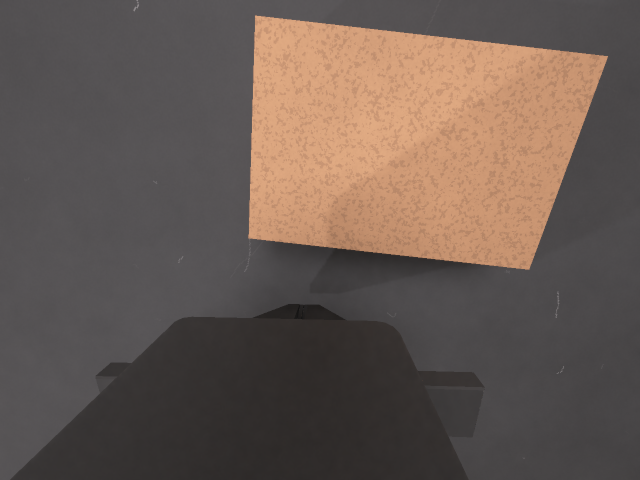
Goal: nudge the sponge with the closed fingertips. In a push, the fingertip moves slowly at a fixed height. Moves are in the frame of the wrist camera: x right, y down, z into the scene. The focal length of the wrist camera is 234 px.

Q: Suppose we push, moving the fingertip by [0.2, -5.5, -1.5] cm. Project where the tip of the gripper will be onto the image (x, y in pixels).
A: [307, 189]

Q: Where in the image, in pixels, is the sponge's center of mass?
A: [395, 160]

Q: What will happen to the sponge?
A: It slides, and turns clockwise by about 15° (seen from above).
